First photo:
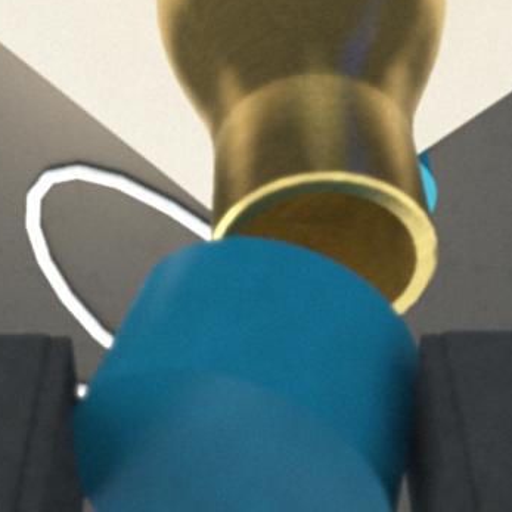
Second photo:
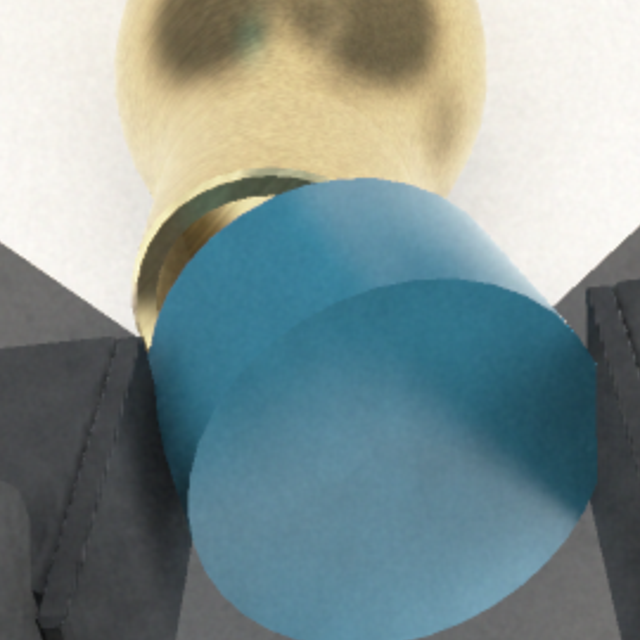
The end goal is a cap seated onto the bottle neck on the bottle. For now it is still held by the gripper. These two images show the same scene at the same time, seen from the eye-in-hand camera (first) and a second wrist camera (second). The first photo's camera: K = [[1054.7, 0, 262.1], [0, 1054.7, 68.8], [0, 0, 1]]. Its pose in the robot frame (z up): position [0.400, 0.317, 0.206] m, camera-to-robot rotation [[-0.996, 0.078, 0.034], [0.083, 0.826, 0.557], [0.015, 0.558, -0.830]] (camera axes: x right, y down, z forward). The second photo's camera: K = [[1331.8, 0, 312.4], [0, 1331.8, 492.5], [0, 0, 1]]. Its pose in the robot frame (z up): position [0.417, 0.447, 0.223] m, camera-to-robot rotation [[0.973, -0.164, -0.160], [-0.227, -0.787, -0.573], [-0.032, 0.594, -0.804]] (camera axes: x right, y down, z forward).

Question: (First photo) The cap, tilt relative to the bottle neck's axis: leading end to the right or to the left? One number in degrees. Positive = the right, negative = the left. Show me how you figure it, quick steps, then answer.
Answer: Leading end at [274, 350]
10 mm back along its center line: [245, 432]
If it were straight, that would be at [277, 437]
The difference has a component of 31.9 px to the left
At about 11.15 px/mm, that's 31.9 / 11.15 = 2.9 mm
Its rear end leans asin(2.9 / 10) = 17° that way, so its leading end points to the right
Final answer: 17
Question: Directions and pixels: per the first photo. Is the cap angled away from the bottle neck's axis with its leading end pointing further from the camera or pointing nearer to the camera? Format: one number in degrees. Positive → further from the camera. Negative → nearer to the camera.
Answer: 3
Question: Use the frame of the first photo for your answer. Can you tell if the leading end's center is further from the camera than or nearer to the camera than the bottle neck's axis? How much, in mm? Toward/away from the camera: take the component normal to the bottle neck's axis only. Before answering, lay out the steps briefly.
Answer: The first photo: leading end at [274, 350], bottle neck at [323, 263]
The second photo: leading end at [336, 359], bottle neck at [275, 307]
Let g be the gap along the axis, d the offset away from the first photo's camera, and s the offset to the right in the first photo
s ≈ -5.5 mm
In the first photo it looks 7.9 mm out along the axis: 0.7 g + 0.71 d + 0.02 s = 7.9
In the second photo it looks 3.3 mm out along the axis: 0.48 g - 0.83 d + 0.28 s = 3.3
Solving: g = 10.9 mm, d = 0.5 mm
Final answer: further, 0.5 mm
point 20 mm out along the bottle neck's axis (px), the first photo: [337, 422]
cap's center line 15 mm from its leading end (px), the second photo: [398, 467]
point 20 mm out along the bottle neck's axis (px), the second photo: [260, 443]
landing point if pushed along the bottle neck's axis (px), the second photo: [339, 291]
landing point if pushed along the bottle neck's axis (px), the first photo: [272, 270]
